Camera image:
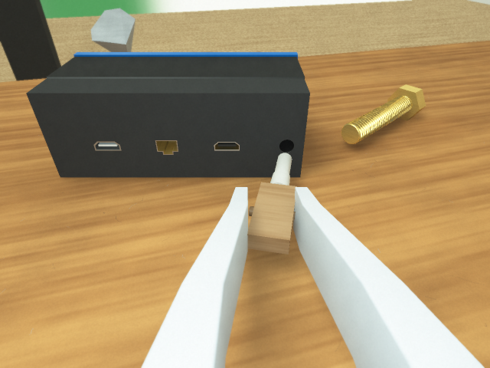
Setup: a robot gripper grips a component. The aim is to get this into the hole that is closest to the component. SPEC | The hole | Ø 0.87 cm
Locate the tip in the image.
(284, 158)

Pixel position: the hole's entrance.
(286, 146)

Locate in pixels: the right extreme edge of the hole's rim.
(293, 144)

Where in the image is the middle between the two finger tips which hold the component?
(270, 208)

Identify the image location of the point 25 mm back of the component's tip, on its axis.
(280, 182)

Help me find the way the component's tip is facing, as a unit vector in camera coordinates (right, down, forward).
[0.19, -0.58, 0.79]

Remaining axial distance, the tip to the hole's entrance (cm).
0.73 cm

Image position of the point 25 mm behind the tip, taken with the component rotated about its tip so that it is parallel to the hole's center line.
(289, 183)

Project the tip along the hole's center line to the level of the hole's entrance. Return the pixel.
(283, 152)

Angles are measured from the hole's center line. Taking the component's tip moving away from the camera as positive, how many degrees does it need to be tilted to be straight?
-3°

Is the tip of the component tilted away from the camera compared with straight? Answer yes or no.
yes

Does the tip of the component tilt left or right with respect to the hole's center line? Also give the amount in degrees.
11° right

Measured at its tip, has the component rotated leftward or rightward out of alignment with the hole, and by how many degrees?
Rightward, 11°

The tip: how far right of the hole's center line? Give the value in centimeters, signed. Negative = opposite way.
-0.23

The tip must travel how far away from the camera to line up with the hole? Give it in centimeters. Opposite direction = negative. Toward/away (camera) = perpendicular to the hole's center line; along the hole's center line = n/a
-0.39

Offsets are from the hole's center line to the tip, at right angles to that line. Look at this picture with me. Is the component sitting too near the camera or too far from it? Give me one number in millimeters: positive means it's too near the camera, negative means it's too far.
-3.9 mm

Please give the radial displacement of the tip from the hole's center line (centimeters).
0.45
